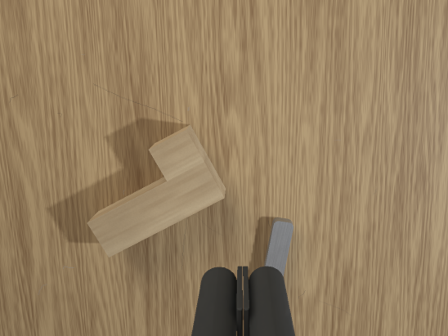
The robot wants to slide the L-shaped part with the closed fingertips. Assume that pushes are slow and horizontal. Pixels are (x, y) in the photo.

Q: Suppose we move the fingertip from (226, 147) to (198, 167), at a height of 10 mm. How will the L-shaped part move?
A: It slides along with almost no turn.
